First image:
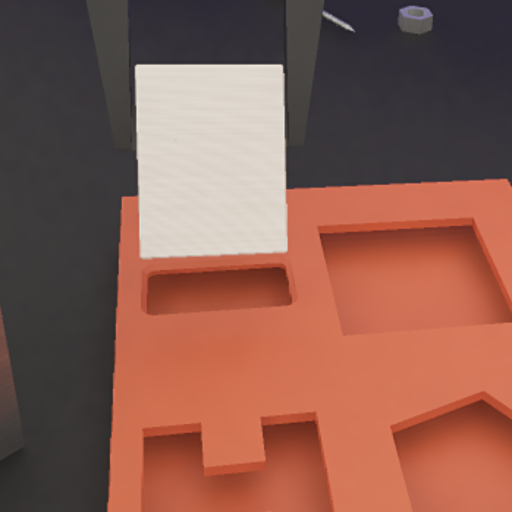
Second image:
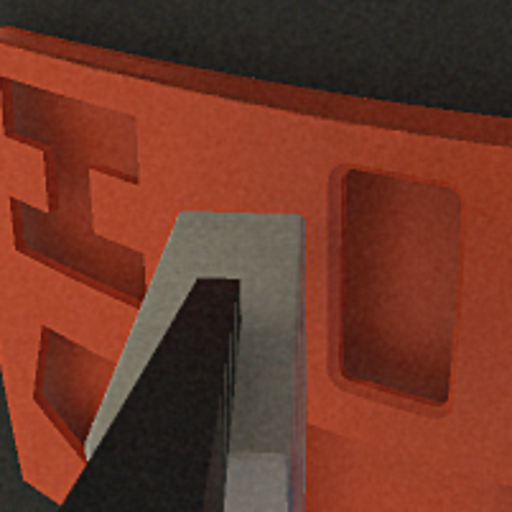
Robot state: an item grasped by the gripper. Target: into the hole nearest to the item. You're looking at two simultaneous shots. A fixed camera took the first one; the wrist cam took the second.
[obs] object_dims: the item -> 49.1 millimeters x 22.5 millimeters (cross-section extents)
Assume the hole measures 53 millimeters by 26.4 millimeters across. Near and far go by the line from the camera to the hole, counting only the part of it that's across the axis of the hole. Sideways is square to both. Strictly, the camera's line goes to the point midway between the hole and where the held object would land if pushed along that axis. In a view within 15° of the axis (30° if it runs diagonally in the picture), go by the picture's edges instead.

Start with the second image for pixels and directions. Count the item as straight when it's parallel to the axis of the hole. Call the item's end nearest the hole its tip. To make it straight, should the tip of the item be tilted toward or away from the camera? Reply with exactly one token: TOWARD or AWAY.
TOWARD

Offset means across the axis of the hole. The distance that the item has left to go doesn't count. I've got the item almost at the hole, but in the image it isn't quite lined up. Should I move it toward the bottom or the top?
bottom

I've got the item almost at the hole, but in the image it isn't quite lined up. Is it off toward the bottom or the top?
top

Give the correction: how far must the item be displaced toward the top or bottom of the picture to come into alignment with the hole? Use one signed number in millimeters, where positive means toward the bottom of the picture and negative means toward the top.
+13.7 mm

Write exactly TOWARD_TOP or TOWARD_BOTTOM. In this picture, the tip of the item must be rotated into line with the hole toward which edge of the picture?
TOWARD_BOTTOM

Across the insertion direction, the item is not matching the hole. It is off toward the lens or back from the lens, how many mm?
Back from the lens, 9.0 mm.
